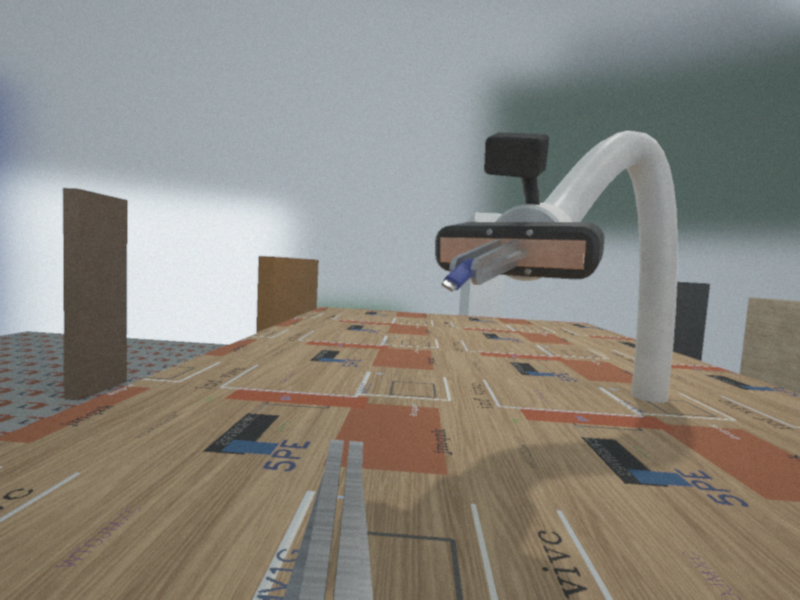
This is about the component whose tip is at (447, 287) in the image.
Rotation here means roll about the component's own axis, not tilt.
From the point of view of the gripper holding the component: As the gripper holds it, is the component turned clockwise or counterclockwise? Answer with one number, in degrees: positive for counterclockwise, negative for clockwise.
29

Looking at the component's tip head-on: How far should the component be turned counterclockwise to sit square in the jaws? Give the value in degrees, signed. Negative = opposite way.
29

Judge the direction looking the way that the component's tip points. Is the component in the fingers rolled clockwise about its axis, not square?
no

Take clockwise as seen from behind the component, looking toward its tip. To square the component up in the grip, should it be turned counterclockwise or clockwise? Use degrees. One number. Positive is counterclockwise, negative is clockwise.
-29
